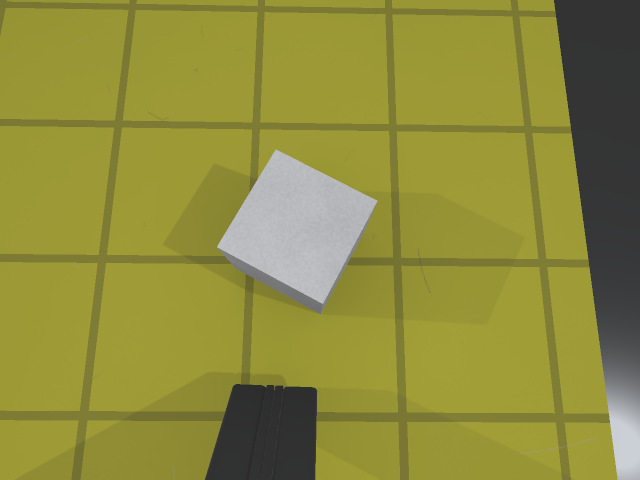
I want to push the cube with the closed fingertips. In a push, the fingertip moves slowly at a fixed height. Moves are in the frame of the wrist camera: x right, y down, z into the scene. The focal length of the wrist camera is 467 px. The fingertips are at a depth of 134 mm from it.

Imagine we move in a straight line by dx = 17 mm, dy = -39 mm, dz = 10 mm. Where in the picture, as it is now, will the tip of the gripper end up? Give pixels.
(332, 265)

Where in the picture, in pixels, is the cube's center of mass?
(299, 237)

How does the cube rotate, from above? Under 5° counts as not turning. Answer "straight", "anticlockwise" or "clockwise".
anticlockwise

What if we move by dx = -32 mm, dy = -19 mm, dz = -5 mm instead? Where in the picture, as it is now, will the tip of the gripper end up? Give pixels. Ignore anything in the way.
(155, 344)
